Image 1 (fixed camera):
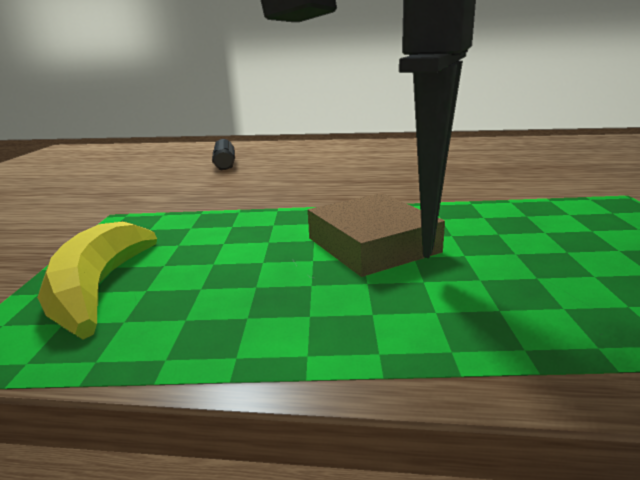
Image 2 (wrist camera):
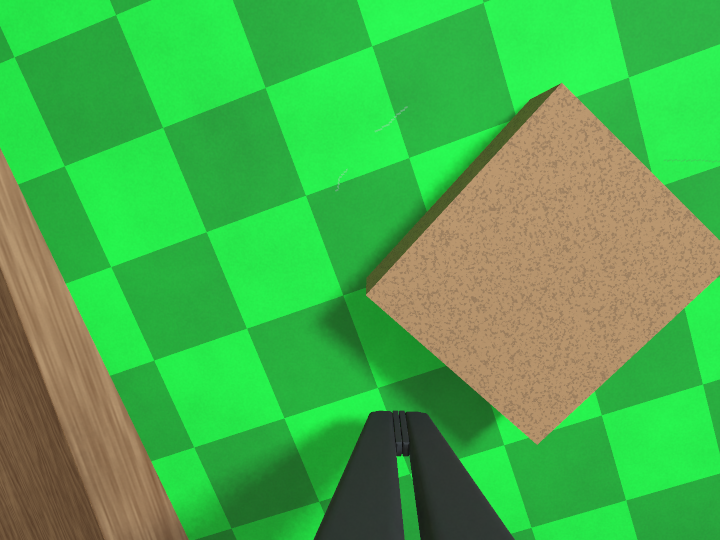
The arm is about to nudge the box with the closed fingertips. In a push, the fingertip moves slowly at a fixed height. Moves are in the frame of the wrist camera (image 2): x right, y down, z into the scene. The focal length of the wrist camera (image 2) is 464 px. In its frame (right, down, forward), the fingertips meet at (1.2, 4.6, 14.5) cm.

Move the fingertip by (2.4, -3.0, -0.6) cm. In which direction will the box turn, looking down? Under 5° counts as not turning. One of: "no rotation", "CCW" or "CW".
no rotation
